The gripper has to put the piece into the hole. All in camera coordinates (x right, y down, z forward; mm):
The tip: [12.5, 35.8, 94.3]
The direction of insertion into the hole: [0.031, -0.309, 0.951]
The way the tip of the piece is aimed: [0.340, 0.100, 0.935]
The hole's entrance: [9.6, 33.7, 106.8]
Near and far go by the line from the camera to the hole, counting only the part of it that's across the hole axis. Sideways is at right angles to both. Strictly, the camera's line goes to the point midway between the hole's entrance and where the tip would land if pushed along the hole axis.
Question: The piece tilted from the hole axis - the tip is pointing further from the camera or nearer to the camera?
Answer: Further
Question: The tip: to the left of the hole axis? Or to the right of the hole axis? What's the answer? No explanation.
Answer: Right
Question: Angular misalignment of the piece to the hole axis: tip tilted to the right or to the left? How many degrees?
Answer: 15 degrees right
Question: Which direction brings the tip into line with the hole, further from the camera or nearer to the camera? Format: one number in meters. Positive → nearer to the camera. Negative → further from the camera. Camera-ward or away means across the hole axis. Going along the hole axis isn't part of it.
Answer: -0.001
